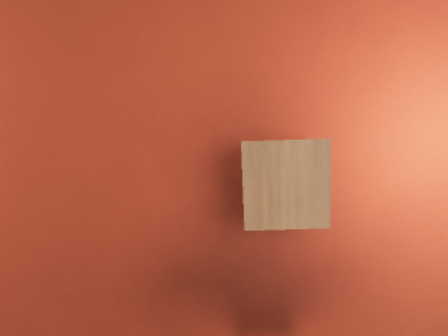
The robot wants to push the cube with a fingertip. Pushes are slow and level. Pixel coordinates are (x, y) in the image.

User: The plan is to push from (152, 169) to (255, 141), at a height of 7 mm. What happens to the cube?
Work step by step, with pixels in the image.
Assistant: In the image, it goes mostly right.
The center of mass is at (284, 183).
The push's line passes above the center of mass.
Pushing right, above the center of mass, turns it clockwise.
Answer: It slides, and turns clockwise by about 45° (seen from above).
